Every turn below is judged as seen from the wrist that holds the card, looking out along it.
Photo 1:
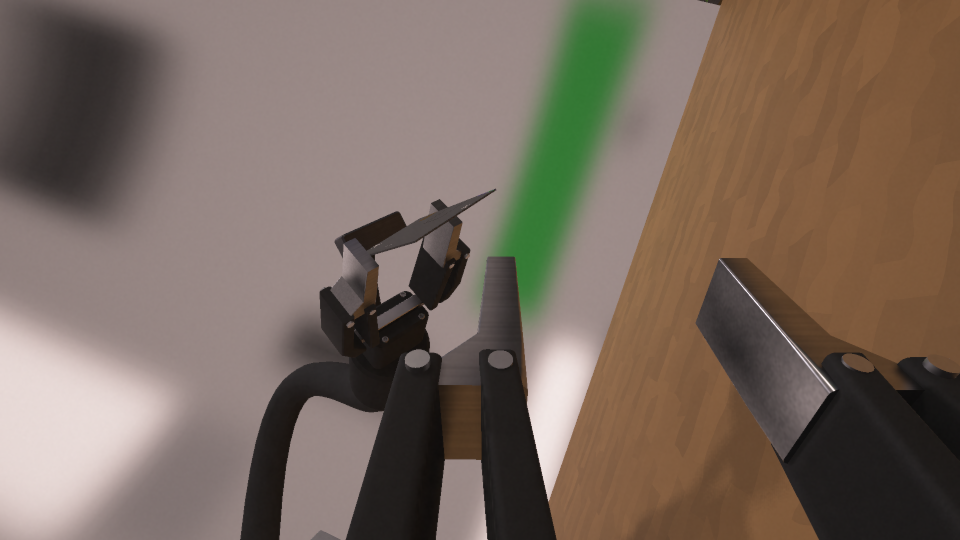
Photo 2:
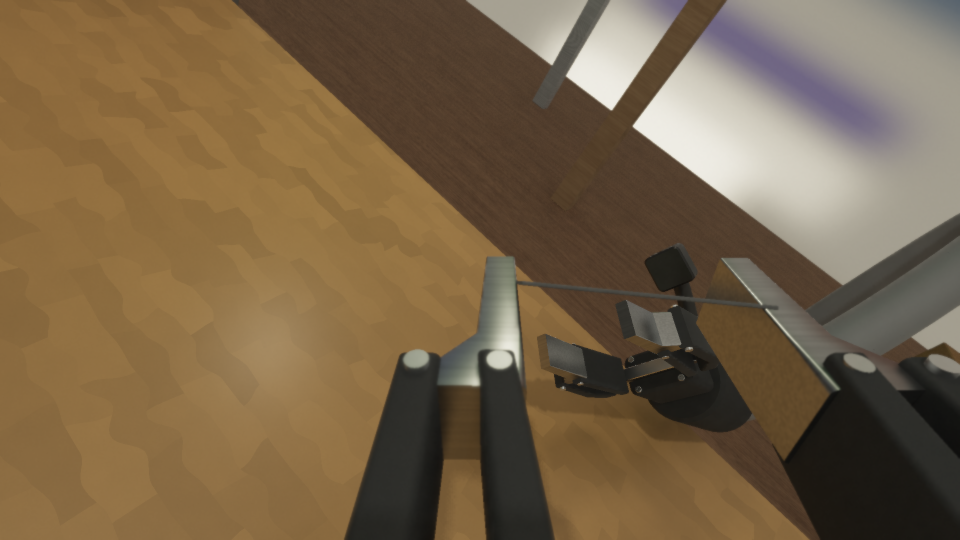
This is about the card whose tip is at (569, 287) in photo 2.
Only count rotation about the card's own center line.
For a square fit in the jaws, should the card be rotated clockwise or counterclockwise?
Counterclockwise
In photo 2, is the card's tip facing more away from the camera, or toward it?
Away
